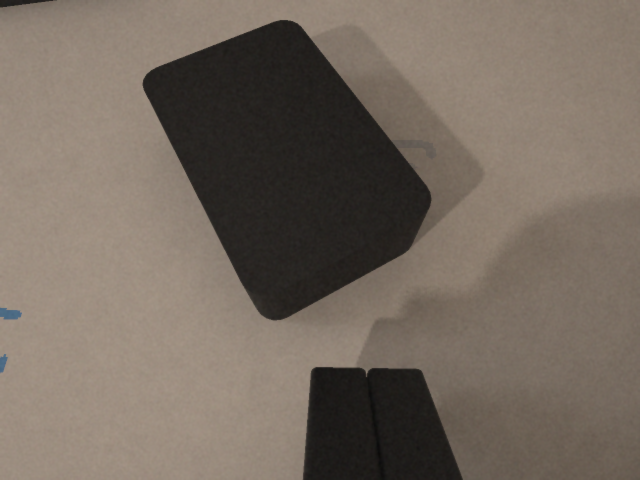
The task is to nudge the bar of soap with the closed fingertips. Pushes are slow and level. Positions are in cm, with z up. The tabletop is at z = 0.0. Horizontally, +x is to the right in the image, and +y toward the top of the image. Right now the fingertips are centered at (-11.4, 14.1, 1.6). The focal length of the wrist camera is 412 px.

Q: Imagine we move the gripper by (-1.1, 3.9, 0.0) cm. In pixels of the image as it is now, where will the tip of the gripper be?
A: (323, 245)

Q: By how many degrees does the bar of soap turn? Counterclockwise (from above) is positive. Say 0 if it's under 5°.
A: 0

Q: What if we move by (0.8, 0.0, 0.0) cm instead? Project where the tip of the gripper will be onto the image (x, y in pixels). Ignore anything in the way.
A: (396, 385)
